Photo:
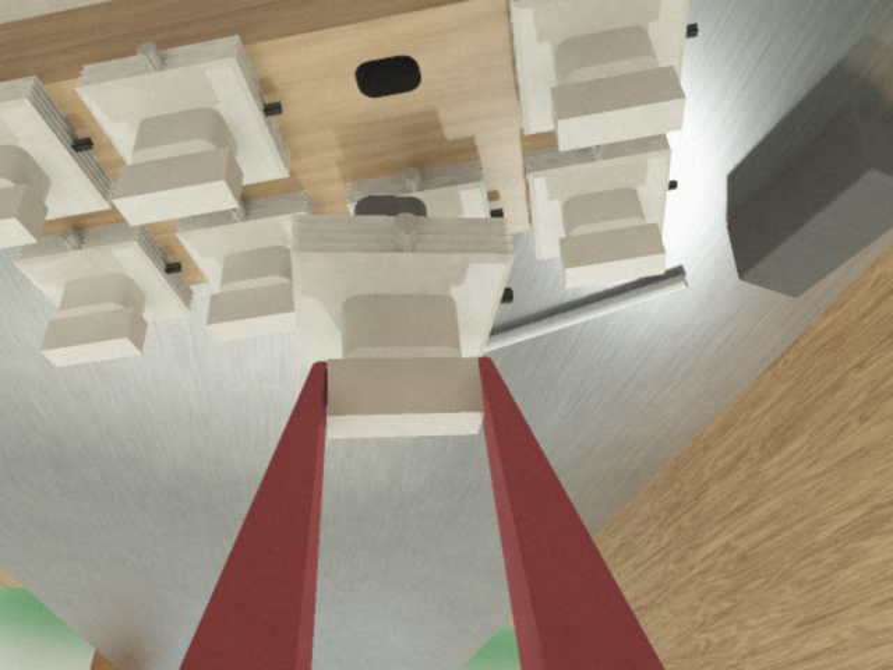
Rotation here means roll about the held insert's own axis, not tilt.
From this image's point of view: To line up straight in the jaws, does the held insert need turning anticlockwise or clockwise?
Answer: Anticlockwise
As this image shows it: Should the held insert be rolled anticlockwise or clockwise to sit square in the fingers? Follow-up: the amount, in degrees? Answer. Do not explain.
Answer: Anticlockwise, 5°
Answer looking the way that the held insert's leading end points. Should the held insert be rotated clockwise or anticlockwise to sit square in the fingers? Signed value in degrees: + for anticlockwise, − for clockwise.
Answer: +5
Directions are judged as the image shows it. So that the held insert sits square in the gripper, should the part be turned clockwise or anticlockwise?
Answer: Anticlockwise
